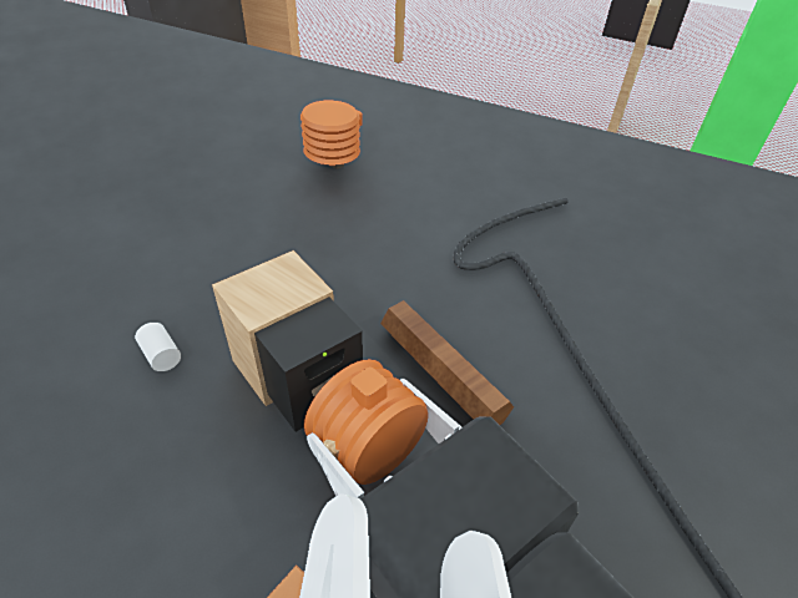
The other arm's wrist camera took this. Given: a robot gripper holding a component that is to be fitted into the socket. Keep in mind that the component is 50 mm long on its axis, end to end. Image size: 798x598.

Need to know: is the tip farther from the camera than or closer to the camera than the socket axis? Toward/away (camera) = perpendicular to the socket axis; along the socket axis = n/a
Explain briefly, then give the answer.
Tip at (329, 384), socket at (325, 364)
Gap along the axis ≈ 2.9 mm
Pushed straight in, it lands at (326, 381)
Its miss has a component of 12.7 px farther from the camera
Scale that way ≈ 1.03 px/mm
Offset = 12.7 / 1.03 = 12.3 mm
=> farther

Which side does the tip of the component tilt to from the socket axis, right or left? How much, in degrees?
6 degrees left

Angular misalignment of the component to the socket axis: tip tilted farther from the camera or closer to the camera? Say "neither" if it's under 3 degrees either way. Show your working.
Tip at (329, 384)
50 mm back along its center line: (392, 444)
If it were straight, that would be at (385, 452)
The difference has a component of 0.6 px closer to the camera
At about 0.82 px/mm, that's 0.6 / 0.82 = 0.7 mm
Its rear end leans asin(0.7 / 50) = 1° that way, so its tip points farther from the camera
=> neither
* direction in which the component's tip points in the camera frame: [-0.69, -0.50, 0.52]
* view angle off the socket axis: 57 degrees
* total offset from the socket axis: 13.3 mm
